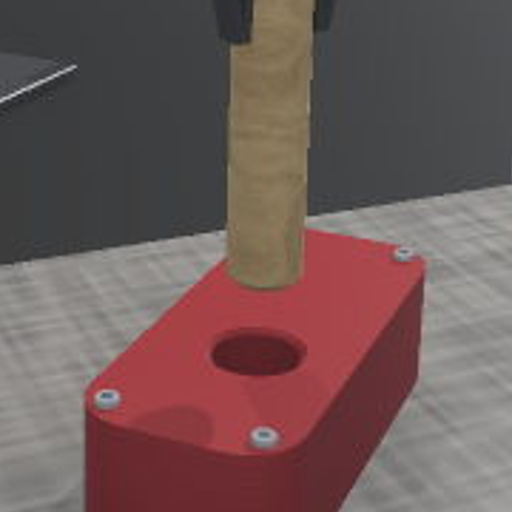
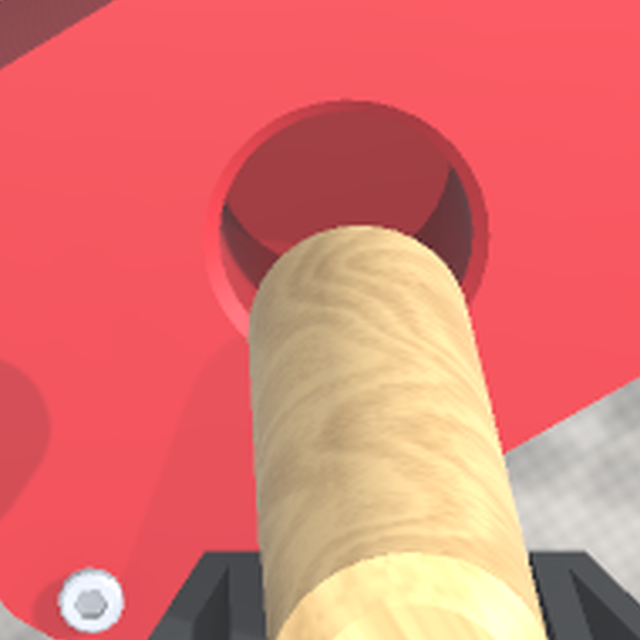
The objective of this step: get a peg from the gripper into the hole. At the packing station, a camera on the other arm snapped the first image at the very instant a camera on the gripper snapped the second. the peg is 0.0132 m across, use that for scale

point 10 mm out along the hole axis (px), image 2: (353, 283)
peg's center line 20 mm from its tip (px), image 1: (267, 170)
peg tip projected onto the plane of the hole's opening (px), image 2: (347, 260)
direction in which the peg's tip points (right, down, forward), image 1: [-0.03, 0.96, 0.28]
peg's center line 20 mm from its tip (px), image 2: (372, 428)
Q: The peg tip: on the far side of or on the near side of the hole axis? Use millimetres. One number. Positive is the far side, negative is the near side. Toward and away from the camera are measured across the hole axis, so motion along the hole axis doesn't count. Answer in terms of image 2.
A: 1
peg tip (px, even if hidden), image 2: (357, 324)
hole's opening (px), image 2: (346, 239)
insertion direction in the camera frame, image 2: [0.00, -0.34, 0.94]
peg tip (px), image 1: (263, 279)
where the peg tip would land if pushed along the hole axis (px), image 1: (261, 353)
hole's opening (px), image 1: (256, 350)
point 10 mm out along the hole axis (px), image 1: (257, 298)
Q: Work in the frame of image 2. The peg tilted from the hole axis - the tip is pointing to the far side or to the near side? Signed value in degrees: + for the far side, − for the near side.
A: 0
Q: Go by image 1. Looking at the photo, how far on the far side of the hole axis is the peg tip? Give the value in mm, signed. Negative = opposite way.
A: -1
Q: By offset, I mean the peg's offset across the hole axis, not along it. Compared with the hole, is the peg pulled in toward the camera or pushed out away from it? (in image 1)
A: Pulled in
